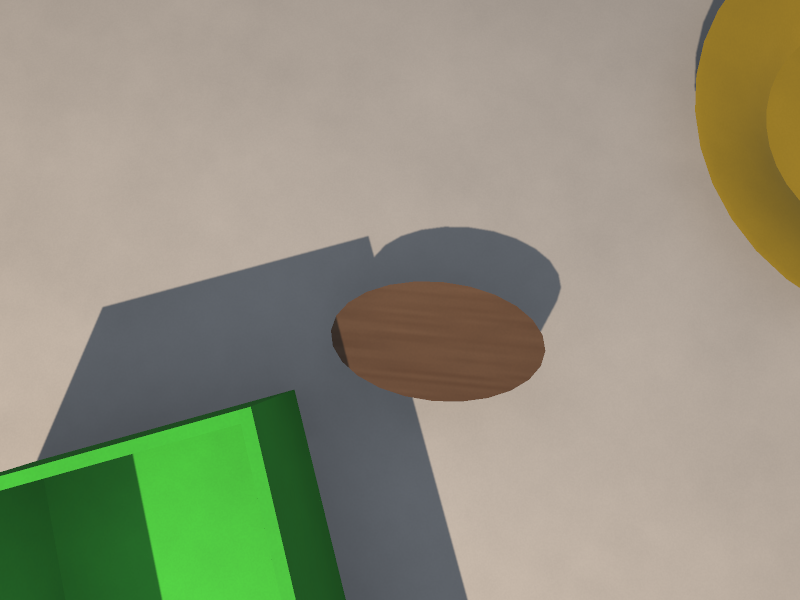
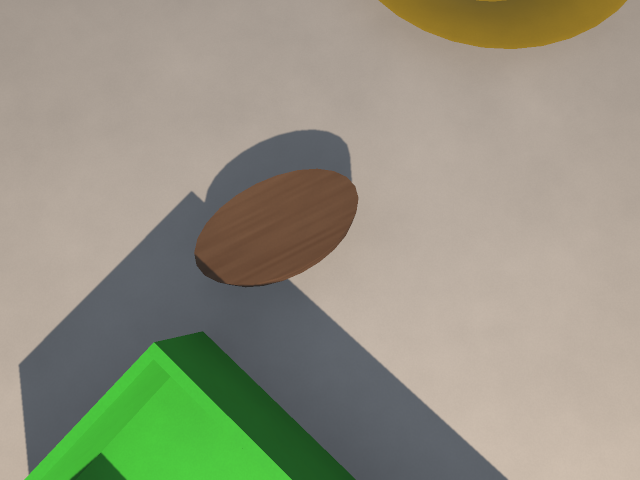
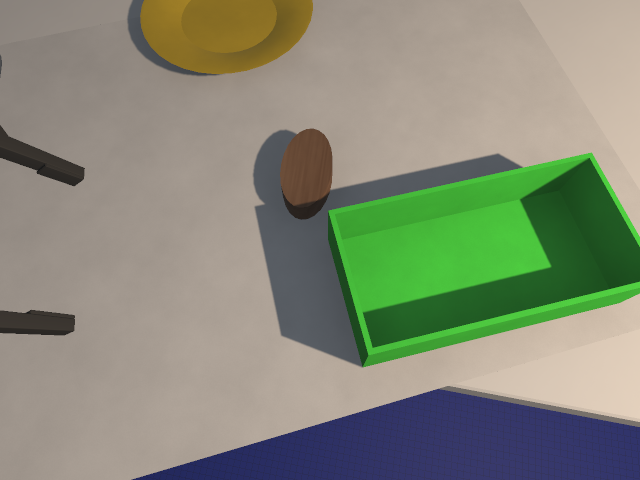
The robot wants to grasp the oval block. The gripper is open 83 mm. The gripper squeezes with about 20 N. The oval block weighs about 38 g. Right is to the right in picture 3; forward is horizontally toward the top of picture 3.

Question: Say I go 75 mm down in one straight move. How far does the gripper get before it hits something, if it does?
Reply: All the way
